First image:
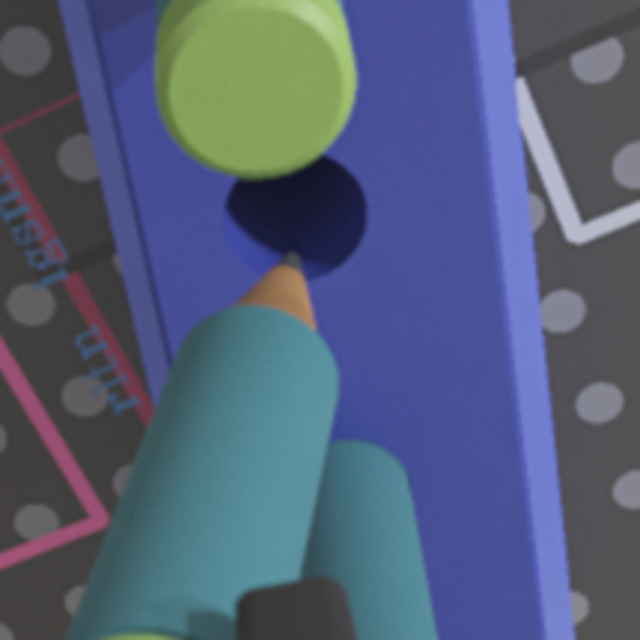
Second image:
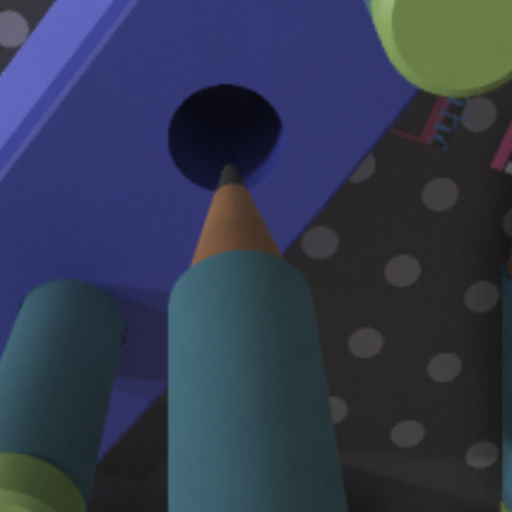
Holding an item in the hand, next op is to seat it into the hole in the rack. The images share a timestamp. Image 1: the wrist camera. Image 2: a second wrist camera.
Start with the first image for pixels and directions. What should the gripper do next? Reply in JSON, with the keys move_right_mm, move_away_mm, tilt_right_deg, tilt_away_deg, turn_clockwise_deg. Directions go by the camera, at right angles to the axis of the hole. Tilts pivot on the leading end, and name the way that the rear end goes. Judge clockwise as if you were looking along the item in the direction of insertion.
{"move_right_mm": 0.9, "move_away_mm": 0.1, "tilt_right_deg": 9, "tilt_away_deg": 6, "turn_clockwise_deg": 0}
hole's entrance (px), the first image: (295, 217)
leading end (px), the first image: (291, 259)
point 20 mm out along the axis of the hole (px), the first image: (306, 310)
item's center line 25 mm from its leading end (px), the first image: (259, 367)
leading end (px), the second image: (229, 169)
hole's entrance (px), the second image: (226, 139)
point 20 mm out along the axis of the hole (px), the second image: (222, 196)
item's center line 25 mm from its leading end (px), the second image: (239, 289)
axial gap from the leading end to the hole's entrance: 0.94 cm
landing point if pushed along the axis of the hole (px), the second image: (230, 143)
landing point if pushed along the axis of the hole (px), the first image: (286, 218)
